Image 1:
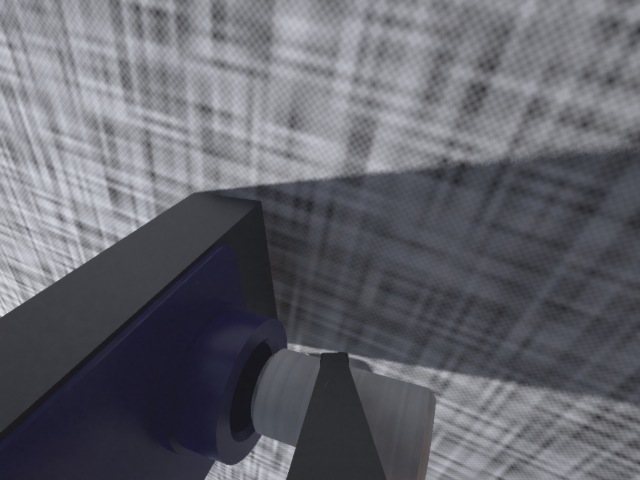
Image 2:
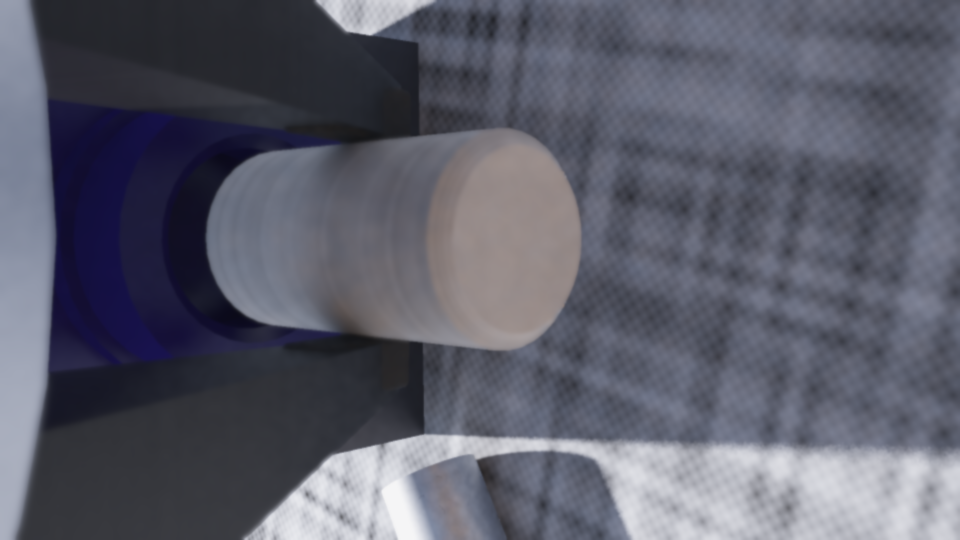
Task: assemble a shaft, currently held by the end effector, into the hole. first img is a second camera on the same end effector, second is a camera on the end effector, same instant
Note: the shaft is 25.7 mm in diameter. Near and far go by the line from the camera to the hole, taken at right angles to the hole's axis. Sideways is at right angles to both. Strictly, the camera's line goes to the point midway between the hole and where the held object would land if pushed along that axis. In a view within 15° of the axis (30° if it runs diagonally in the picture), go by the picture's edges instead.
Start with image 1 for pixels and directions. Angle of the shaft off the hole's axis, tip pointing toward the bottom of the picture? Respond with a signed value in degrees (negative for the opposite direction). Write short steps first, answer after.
Tip at (268, 387)
30 mm back along its center line: (360, 417)
If it were straight, that would be at (360, 416)
The difference has a component of 0.5 px toward the bottom of the picture
At about 3.77 px/mm, that's 0.5 / 3.77 = 0.1 mm
Its rear end leans asin(0.1 / 30) = 0° that way
So: 0

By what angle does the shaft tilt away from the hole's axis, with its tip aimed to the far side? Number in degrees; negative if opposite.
0

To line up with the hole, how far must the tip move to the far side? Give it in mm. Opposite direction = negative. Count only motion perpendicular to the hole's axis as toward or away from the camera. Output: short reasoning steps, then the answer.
Image 1: tip at (268, 387), hole at (257, 387)
Image 2: tip at (277, 238), hole at (258, 238)
Let g be the gap along the axis, d the offset away from image 1's camera, and s the offset downward in image 1
s ≈ -0.9 mm
In image 1 it looks 3.3 mm out along the axis: 0.93 g + 0.38 d = 3.3
In image 2 it looks -0.1 mm across the axis (down is positive): 0.84 d + 0.54 s = -0.1
Solving: g = 3.4 mm, d = 0.5 mm
So: -0.5
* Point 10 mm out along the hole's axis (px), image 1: (286, 396)
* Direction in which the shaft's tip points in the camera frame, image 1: [-0.94, -0.15, 0.32]
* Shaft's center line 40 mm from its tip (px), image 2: (464, 239)
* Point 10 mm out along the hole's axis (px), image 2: (297, 238)
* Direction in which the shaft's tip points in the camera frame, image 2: [-0.72, -0.02, 0.70]
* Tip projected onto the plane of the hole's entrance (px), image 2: (264, 238)
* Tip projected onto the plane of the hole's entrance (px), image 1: (259, 385)
